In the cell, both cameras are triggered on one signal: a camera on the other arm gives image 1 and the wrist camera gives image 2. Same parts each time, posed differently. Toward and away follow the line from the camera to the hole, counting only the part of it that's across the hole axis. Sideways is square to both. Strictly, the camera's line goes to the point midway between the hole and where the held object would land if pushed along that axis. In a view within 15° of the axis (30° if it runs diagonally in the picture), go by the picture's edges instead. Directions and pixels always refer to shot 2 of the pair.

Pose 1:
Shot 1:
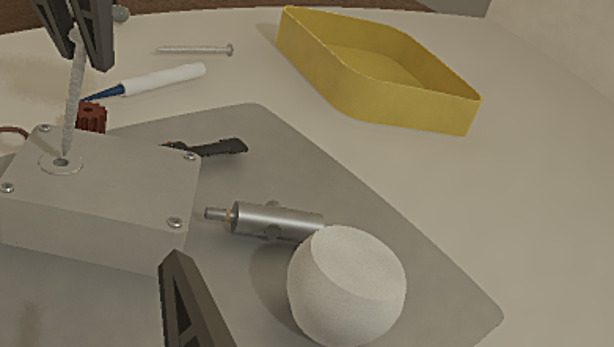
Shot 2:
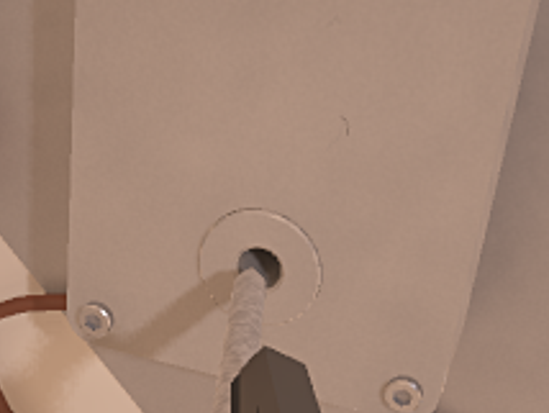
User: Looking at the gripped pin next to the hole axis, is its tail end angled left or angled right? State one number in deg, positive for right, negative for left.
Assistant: +9

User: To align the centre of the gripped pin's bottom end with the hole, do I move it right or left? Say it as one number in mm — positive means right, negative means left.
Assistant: +1

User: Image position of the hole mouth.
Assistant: (258, 270)

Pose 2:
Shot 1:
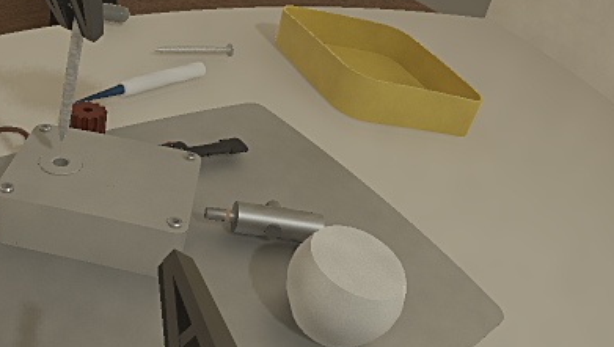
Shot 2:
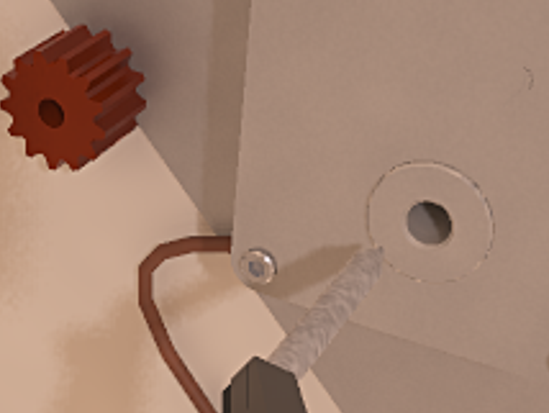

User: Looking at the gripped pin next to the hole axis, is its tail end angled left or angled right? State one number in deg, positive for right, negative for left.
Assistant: 0

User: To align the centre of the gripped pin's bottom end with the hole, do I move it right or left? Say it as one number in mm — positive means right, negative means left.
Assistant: +3

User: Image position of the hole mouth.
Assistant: (427, 225)

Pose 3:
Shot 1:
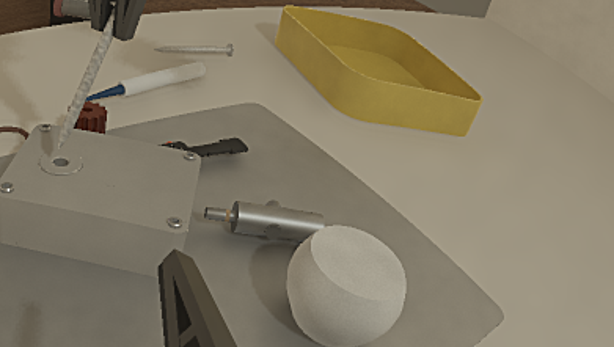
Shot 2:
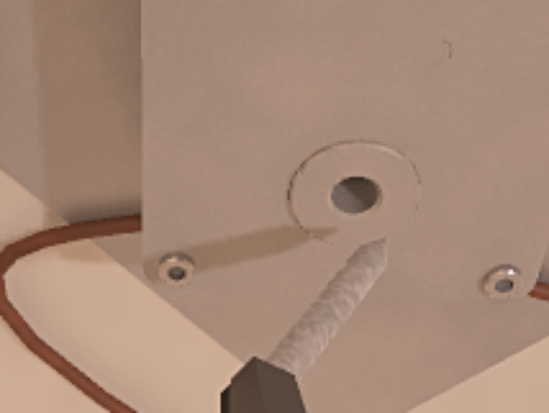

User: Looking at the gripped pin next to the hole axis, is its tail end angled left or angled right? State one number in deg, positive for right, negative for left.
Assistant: -20

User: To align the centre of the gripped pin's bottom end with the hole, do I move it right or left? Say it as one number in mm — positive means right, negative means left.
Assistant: -4

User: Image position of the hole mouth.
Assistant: (354, 198)
